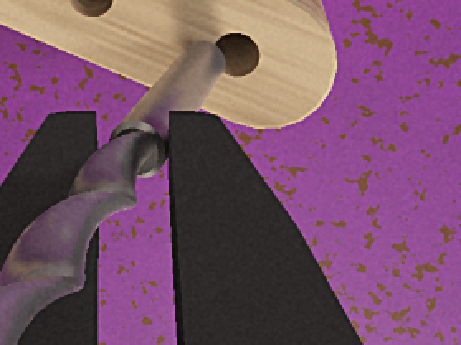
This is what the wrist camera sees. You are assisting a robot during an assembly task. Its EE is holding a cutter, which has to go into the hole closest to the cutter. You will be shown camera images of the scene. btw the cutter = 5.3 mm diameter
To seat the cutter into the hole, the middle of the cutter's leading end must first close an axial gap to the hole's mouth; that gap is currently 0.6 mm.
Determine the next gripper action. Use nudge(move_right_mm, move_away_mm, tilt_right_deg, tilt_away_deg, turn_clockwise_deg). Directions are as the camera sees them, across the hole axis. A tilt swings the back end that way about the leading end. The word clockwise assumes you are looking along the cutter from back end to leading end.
nudge(3.8, -0.8, 10, 7, 0)
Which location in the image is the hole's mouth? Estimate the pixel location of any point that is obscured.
(236, 54)
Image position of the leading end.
(204, 60)
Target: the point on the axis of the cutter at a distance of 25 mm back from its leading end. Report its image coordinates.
(153, 127)
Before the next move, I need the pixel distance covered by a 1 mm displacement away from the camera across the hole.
7.8
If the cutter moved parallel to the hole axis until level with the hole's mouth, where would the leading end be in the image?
(204, 58)
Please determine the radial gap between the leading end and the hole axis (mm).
3.8
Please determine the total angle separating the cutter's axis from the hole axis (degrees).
12
